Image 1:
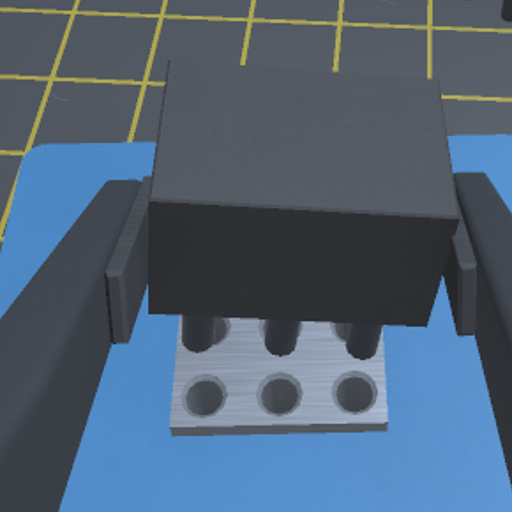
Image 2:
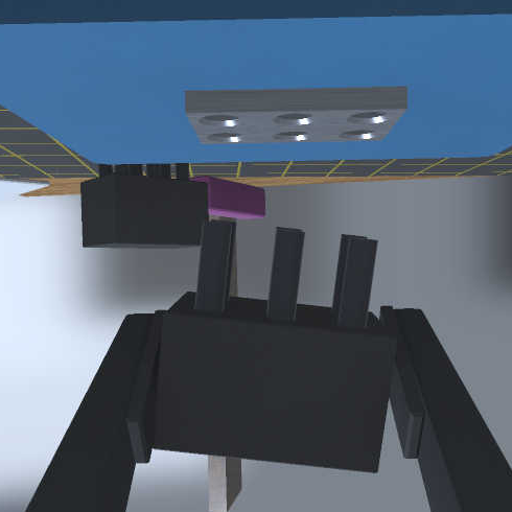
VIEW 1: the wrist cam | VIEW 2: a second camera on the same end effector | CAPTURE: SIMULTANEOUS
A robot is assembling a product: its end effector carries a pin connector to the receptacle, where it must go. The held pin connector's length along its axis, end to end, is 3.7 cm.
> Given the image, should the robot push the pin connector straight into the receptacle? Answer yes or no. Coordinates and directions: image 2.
No. Tilt the pin connector's tail end 8 deg right and 6 deg closer to the camera, pivoting on its leading end. Move the pin connector 1.0 mm right. Then push it straight in.
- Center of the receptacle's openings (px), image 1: [279, 359]
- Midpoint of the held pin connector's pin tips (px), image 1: [280, 308]
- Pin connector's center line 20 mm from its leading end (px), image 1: [293, 222]
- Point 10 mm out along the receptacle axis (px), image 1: [276, 329]
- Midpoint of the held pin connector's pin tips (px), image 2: [289, 229]
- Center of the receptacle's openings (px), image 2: [293, 128]
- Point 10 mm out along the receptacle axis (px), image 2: [294, 187]
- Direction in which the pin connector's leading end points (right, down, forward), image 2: [0.11, -0.98, -0.17]
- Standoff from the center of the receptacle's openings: 17.2 mm
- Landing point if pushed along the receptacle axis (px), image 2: [288, 128]
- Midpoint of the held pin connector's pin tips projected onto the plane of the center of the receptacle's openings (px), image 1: [285, 360]

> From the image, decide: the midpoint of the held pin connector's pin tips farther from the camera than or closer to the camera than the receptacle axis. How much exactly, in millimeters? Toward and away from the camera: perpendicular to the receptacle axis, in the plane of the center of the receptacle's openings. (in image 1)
0.4 mm closer
